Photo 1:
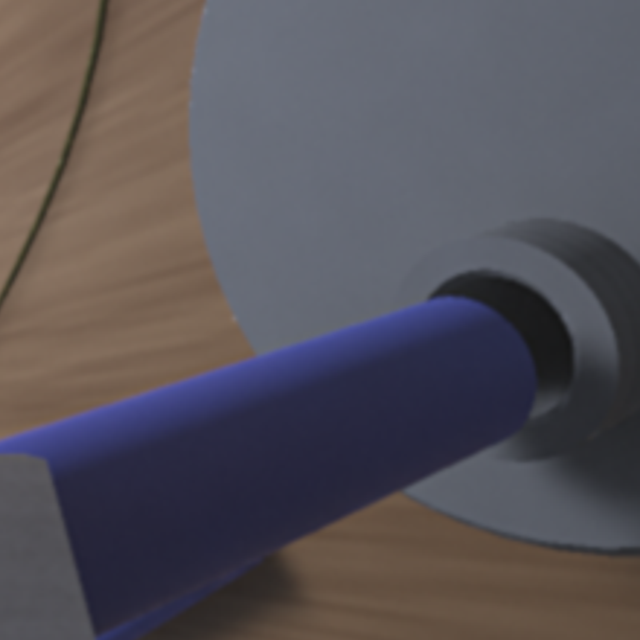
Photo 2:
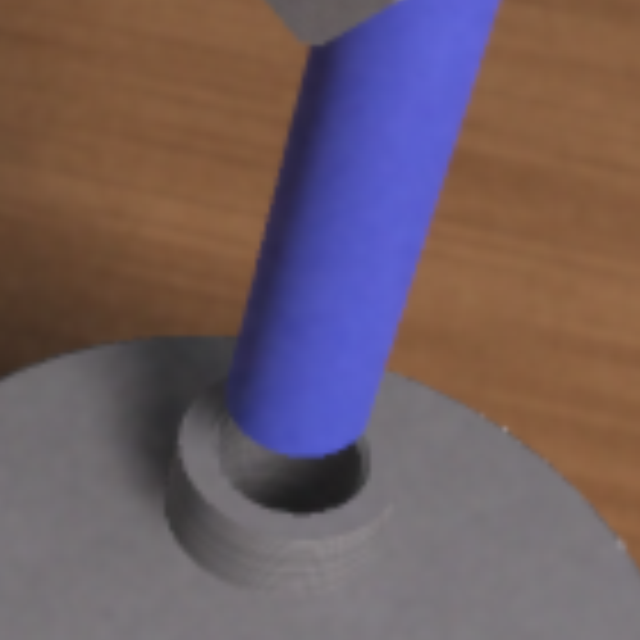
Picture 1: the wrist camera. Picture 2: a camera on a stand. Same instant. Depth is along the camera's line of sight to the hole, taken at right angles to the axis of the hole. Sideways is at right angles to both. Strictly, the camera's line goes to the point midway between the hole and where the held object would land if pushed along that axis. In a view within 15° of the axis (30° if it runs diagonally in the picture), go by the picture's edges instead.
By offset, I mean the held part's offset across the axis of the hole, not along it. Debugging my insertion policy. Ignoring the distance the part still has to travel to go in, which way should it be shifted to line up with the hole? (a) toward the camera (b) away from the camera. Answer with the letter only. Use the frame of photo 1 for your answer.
b
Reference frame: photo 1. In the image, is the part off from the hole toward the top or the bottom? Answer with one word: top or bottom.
bottom
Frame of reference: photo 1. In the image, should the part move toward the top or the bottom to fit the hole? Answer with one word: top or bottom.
top
